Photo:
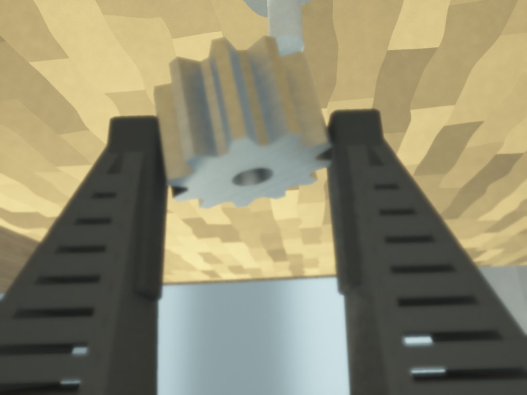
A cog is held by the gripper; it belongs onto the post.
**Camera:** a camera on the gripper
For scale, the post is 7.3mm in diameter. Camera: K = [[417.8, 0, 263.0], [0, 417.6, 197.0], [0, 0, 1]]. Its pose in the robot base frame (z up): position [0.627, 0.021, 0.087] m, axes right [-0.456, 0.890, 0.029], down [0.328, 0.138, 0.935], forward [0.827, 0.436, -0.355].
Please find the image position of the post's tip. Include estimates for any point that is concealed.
(287, 54)
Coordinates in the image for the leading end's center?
(234, 91)
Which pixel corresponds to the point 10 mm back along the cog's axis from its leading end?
(243, 136)
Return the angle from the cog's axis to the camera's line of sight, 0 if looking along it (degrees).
56
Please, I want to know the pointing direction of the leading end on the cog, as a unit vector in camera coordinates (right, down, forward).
[-0.21, -0.92, 0.33]
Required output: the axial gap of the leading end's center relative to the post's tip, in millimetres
10.7
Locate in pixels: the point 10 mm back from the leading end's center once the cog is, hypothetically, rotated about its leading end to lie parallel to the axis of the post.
(234, 137)
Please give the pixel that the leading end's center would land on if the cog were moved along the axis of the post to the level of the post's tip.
(233, 46)
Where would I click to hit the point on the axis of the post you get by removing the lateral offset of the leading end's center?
(289, 98)
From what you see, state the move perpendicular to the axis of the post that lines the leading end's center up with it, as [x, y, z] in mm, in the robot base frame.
[-2.6, 10.9, 0.0]
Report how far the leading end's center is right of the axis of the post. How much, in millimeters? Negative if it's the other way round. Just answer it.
-10.8
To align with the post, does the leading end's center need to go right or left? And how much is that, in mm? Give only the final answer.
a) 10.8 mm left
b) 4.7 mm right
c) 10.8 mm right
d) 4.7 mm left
c
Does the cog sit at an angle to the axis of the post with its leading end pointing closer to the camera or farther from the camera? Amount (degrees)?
1 degree closer
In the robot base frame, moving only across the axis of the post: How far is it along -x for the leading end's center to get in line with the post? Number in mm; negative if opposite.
+2.6
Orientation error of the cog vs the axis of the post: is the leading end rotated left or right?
Left
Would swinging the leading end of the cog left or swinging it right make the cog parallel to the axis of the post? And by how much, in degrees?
10 degrees right
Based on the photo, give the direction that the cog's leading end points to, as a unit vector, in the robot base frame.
[0.07, -0.16, -0.98]
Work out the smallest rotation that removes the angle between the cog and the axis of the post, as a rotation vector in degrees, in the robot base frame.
[9, 4, 0]
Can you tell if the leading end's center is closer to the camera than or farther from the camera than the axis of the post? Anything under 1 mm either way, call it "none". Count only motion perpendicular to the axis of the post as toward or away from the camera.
Closer
